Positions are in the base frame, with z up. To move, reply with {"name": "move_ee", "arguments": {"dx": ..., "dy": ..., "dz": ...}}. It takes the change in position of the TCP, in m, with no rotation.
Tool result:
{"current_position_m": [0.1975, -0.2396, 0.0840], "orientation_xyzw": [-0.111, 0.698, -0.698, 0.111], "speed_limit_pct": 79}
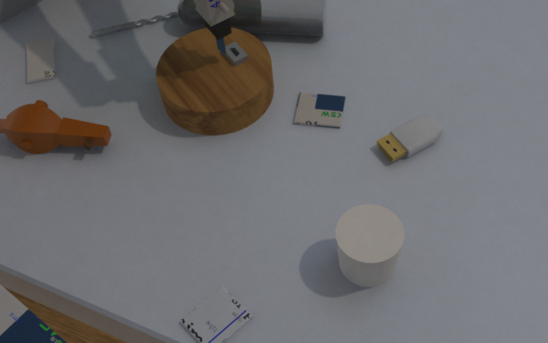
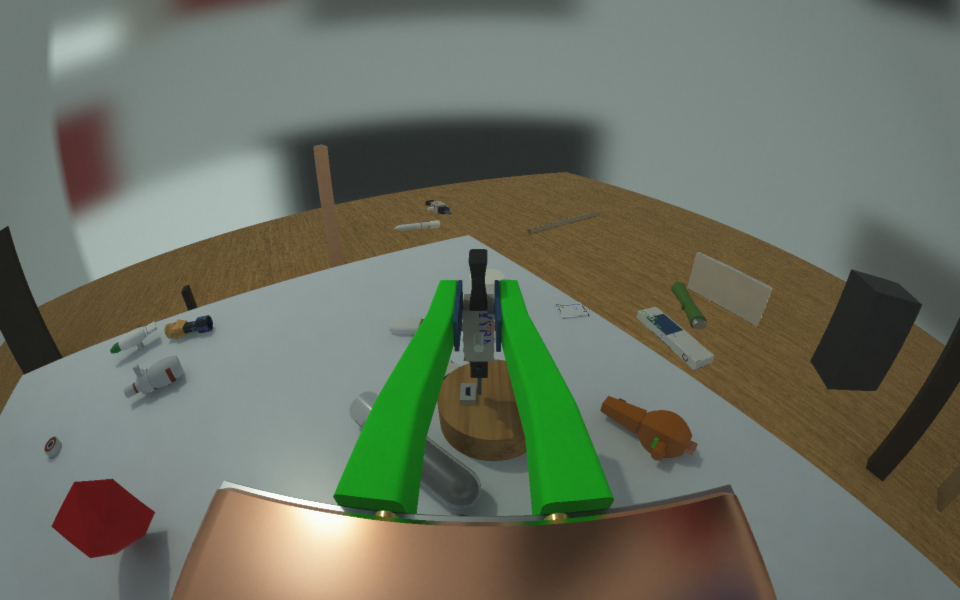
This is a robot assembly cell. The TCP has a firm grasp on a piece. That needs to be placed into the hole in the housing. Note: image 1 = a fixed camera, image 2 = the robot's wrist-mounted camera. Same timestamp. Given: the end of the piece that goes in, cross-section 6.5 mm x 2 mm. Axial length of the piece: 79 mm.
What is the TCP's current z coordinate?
0.0840
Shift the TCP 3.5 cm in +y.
{"name": "move_ee", "arguments": {"dx": 0.0000, "dy": 0.0350, "dz": 0.0000}}
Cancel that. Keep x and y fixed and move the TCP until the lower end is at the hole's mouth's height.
{"name": "move_ee", "arguments": {"dx": 0.0000, "dy": 0.0000, "dz": -0.0024}}
